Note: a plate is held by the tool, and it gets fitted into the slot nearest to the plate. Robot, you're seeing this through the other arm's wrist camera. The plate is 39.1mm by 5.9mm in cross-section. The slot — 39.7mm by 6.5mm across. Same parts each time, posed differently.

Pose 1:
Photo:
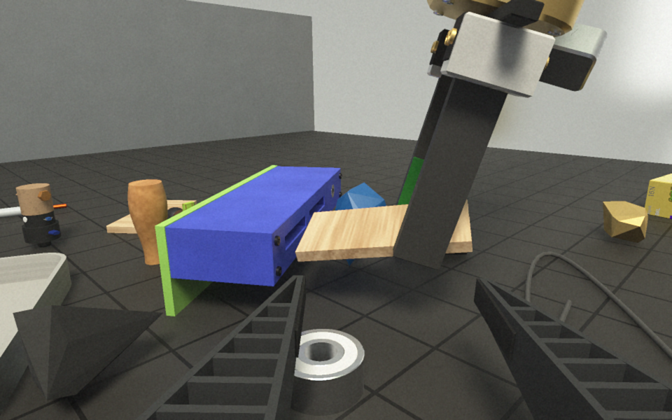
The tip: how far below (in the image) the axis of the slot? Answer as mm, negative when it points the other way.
2.1
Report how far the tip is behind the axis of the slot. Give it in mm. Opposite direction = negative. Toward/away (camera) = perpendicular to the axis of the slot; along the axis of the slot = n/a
-4.7
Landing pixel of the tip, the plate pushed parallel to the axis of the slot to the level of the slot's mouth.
[293, 234]
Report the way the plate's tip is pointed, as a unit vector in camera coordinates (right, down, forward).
[-0.96, 0.08, 0.28]
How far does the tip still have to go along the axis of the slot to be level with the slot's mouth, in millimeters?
6.9 mm

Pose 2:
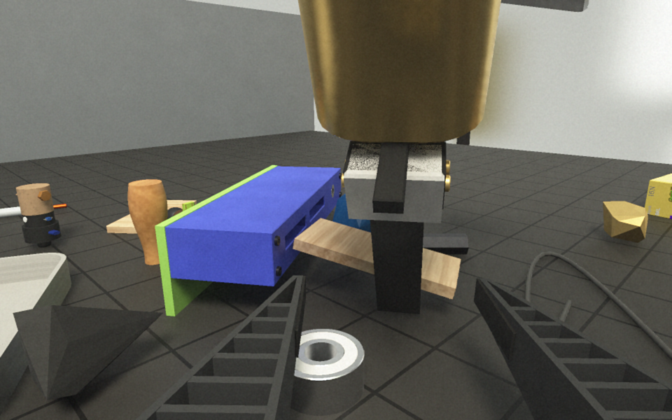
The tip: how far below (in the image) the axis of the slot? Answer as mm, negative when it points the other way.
0.3
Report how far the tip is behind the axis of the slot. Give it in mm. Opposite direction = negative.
6.5
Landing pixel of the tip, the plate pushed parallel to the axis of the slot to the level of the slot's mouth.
[299, 231]
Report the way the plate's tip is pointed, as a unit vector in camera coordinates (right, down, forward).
[-0.93, -0.27, 0.25]
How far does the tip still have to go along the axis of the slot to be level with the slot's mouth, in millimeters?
4.5 mm

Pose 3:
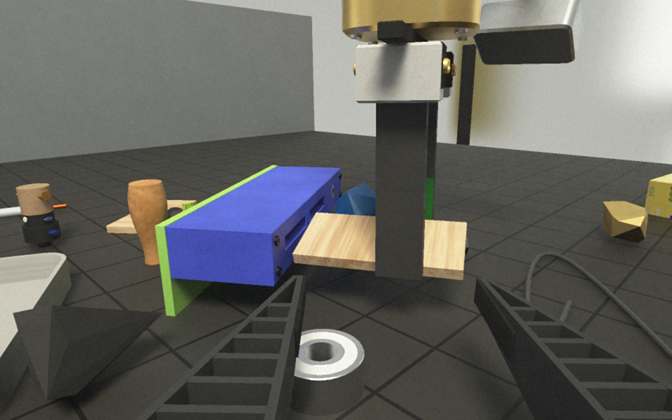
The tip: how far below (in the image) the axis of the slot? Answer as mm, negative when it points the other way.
2.5
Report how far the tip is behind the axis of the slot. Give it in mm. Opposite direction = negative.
0.9
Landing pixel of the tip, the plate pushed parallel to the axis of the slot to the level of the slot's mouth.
[296, 235]
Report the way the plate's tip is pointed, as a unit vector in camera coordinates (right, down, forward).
[-0.96, -0.06, 0.29]
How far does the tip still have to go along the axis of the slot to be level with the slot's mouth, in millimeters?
5.1 mm

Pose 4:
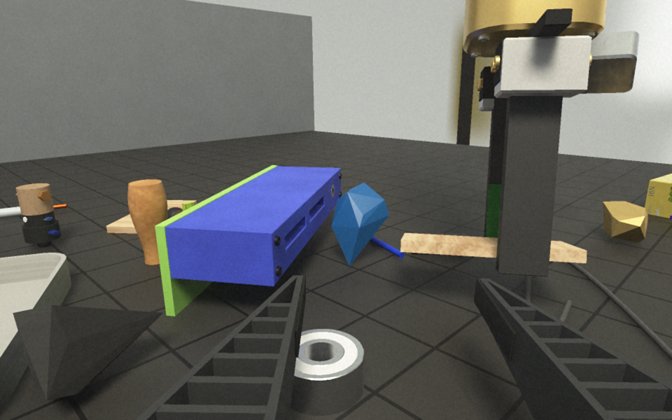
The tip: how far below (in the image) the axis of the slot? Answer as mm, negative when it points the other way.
2.4
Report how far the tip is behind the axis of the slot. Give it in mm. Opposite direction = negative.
5.3
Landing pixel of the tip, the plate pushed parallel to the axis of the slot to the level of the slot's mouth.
[298, 235]
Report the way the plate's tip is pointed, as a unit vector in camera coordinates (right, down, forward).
[-0.98, -0.04, 0.19]
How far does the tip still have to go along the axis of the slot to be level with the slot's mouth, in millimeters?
57.9 mm

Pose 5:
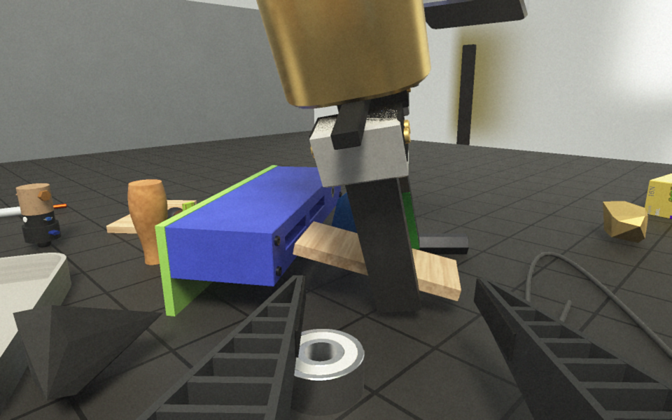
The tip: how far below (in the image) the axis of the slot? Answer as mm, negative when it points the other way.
2.7
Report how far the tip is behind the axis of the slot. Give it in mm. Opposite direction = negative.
-1.2
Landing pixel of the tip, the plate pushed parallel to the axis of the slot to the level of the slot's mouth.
[295, 236]
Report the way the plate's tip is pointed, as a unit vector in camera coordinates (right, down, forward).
[-0.96, -0.26, 0.12]
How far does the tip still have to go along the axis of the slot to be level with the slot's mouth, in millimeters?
4.6 mm

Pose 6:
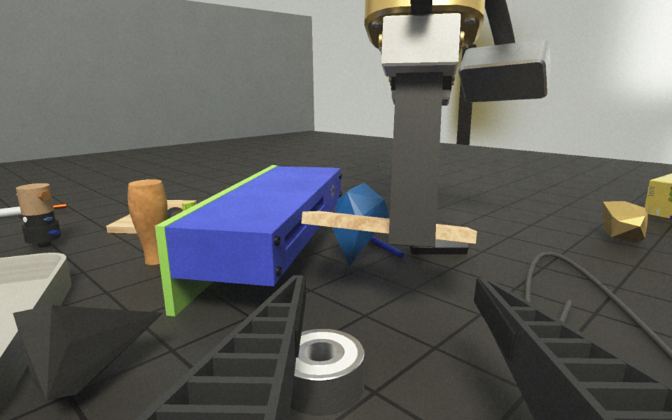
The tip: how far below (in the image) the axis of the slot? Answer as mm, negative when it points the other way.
-8.3
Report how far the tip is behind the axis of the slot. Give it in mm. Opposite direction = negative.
-2.4
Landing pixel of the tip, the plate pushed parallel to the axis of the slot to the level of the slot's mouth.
[296, 216]
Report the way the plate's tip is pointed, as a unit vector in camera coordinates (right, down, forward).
[-0.98, -0.11, 0.18]
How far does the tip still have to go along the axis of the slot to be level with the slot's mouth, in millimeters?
8.3 mm

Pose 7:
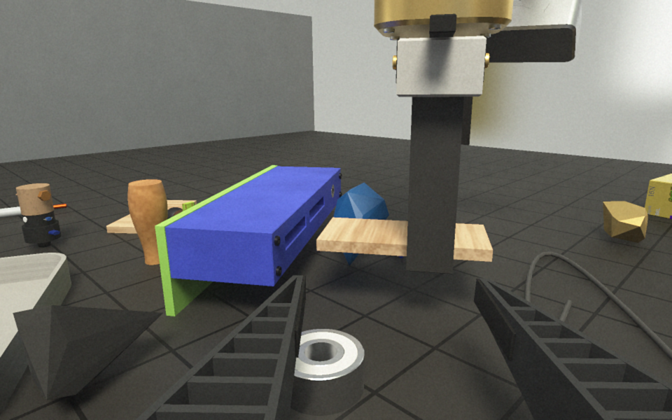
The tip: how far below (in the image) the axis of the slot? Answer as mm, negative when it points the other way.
0.0
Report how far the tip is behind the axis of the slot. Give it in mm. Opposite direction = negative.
0.0
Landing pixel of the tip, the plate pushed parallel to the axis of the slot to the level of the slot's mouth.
[296, 231]
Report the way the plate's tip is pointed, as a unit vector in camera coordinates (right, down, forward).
[-0.98, -0.04, 0.19]
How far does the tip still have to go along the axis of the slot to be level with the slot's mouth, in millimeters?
16.1 mm

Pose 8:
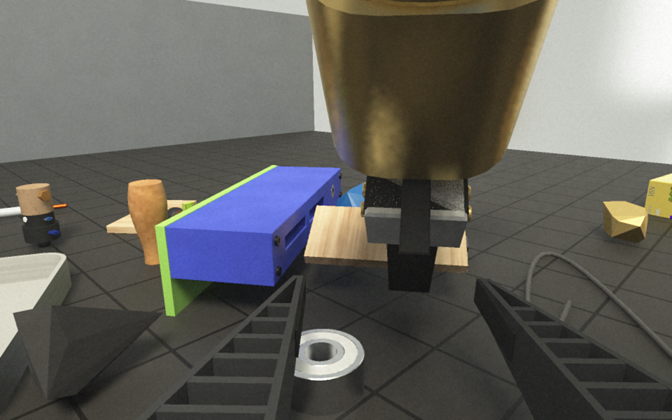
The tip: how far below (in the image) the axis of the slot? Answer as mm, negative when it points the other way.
0.5
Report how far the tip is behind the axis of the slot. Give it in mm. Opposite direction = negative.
8.0
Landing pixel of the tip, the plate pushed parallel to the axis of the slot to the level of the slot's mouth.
[300, 232]
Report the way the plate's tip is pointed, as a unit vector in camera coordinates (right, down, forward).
[-0.99, -0.04, 0.16]
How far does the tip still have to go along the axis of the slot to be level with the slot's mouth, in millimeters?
6.3 mm
